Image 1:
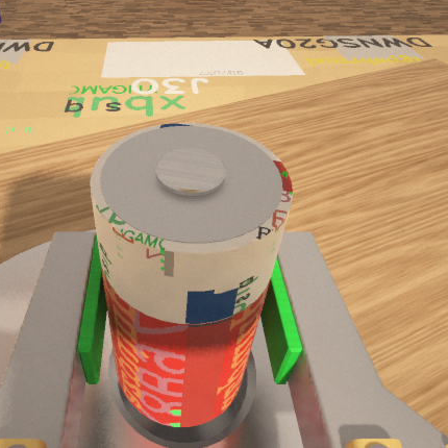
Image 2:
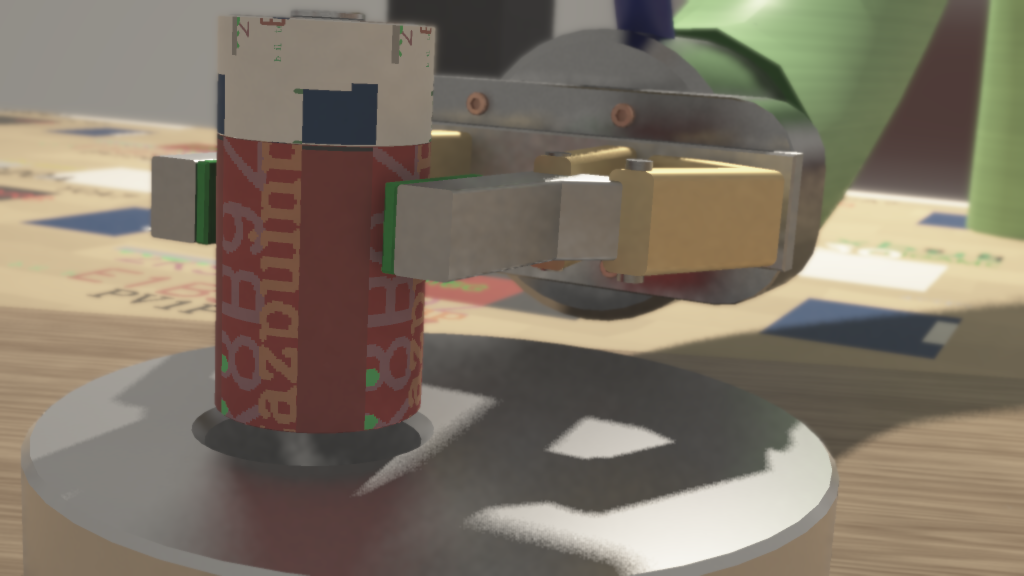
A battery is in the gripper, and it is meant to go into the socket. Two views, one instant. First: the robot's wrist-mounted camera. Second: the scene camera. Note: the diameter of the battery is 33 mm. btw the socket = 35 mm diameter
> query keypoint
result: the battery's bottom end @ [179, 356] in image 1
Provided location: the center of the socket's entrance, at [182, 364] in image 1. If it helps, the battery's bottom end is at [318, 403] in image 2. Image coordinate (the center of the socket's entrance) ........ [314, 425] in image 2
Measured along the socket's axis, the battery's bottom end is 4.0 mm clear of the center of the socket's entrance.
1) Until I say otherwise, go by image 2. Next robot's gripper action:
It's lined up and straight, so push it straight in.
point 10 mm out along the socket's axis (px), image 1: [183, 344]
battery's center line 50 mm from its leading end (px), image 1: [187, 220]
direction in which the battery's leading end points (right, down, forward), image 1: [0.00, 0.79, 0.62]
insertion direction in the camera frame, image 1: [0.00, 0.79, 0.62]
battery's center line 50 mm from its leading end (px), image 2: [326, 92]
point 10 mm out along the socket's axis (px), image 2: [315, 366]
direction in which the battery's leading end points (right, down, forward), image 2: [-0.05, 0.98, 0.19]
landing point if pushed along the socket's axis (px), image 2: [318, 426]
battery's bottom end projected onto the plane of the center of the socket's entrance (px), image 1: [178, 363]

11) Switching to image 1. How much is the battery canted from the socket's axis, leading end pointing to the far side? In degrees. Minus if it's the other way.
0
